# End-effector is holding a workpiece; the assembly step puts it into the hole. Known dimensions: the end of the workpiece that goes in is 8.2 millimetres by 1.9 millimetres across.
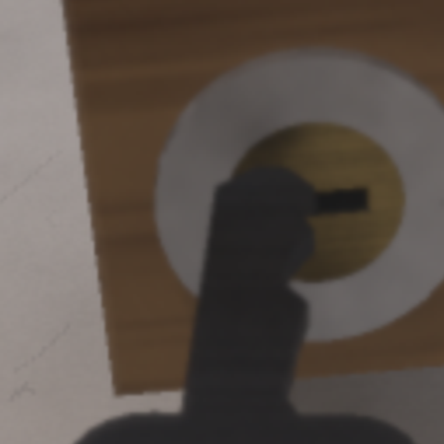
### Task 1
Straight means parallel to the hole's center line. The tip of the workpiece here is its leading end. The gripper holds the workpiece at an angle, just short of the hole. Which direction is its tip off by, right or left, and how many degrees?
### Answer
Right, 5 degrees
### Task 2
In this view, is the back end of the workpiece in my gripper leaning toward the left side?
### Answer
Yes
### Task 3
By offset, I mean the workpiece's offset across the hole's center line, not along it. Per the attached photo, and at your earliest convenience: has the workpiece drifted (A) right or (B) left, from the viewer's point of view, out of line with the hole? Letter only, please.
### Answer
B
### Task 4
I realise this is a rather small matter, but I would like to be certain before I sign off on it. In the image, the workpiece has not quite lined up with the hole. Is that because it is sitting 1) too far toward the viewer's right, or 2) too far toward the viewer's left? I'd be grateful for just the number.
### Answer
2
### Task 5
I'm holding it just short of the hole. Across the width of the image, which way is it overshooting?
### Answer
To the left.
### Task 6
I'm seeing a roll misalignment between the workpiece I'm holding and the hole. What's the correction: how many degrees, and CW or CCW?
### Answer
4° CCW
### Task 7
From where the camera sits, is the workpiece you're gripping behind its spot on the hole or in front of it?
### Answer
In front
